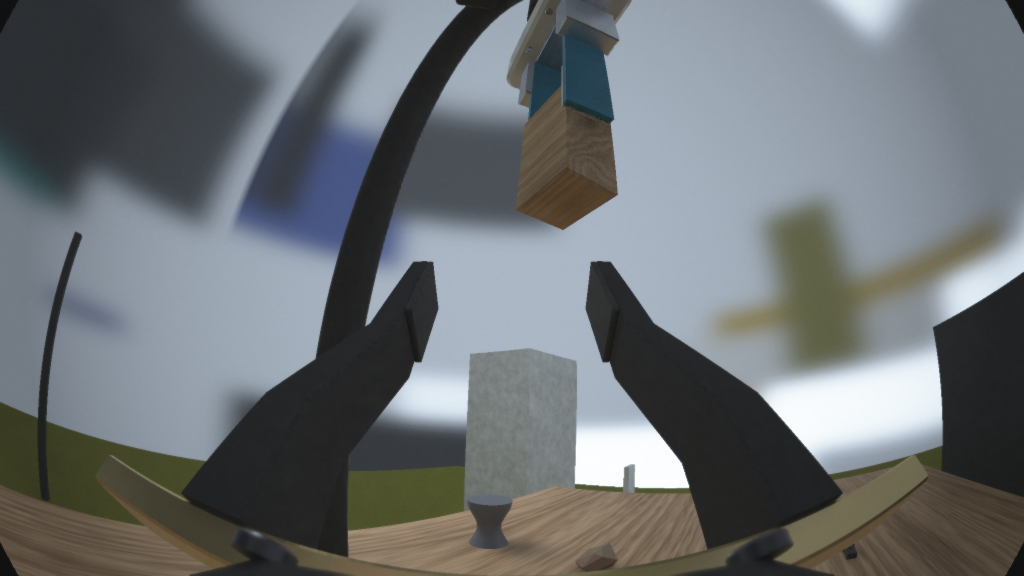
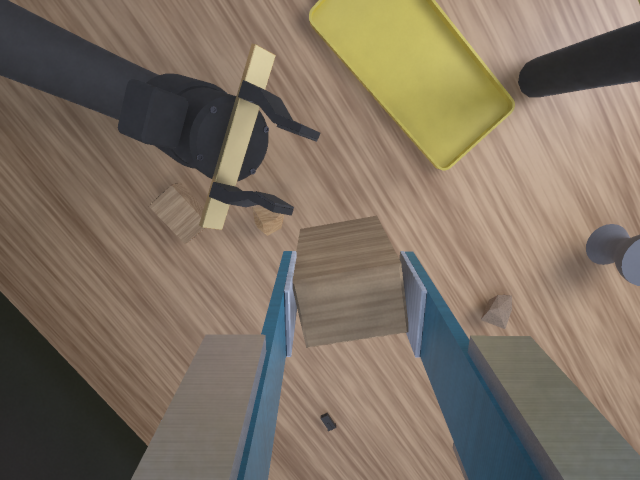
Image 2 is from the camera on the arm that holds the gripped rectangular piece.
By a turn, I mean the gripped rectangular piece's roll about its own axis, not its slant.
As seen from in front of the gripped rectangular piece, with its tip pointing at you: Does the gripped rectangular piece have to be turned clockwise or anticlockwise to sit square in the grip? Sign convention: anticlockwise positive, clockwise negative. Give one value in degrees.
10
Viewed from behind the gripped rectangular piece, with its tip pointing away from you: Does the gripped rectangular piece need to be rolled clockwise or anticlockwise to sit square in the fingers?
Clockwise
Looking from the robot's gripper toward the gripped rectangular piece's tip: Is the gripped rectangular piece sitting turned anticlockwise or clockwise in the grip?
Anticlockwise
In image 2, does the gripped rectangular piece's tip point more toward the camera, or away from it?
Away
